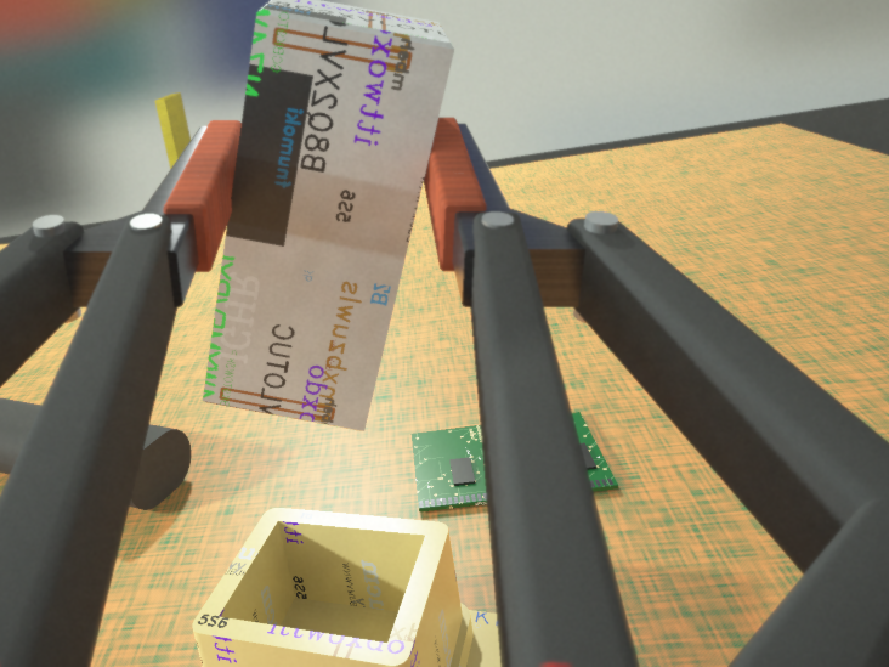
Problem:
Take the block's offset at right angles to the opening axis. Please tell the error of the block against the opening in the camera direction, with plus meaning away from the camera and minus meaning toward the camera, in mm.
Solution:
+1.8 mm

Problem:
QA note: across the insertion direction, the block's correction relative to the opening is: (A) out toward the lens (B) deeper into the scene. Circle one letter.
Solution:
A

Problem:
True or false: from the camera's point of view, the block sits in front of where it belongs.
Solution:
False

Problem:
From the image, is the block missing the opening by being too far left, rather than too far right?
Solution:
No

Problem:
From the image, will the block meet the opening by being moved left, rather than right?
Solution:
Yes

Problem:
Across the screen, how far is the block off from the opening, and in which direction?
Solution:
0.9 mm to the right

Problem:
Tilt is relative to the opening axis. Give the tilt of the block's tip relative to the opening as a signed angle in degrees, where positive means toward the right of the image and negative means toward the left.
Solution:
-19°

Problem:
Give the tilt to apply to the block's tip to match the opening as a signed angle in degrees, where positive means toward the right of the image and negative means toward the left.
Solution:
+19°

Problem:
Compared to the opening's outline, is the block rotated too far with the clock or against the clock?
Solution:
against

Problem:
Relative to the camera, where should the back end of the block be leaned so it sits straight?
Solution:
Away from the camera

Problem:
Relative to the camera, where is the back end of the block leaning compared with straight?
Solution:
Toward the camera

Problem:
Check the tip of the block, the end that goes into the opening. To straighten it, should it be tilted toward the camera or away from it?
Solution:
Toward the camera
